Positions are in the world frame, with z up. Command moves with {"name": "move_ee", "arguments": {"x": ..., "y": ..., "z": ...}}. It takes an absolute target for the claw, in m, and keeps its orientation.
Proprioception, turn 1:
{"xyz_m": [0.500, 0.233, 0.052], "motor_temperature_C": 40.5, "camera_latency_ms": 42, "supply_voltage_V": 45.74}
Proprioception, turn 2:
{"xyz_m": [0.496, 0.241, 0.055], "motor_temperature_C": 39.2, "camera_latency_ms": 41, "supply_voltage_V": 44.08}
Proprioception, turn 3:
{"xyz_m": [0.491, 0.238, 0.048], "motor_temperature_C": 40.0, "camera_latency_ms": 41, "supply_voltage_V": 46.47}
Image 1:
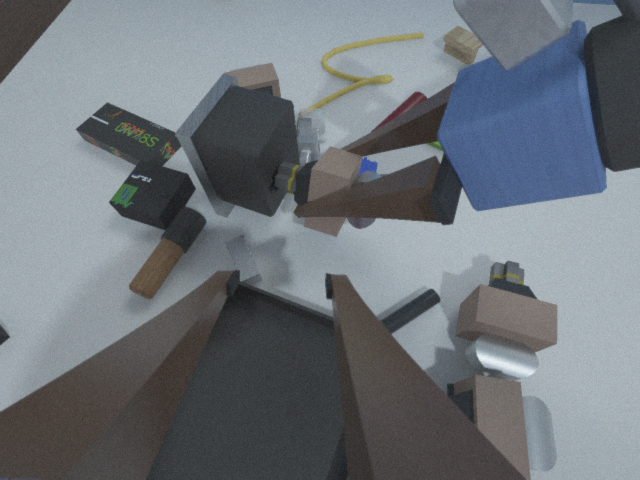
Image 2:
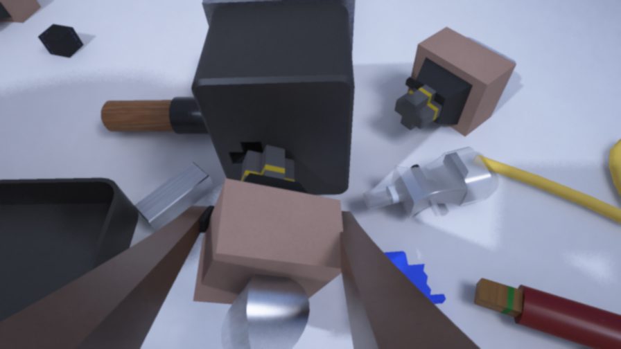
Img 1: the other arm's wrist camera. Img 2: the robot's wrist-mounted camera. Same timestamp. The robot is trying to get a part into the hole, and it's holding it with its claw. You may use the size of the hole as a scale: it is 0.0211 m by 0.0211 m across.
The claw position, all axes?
[0.491, 0.238, 0.048]
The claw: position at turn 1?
[0.500, 0.233, 0.052]
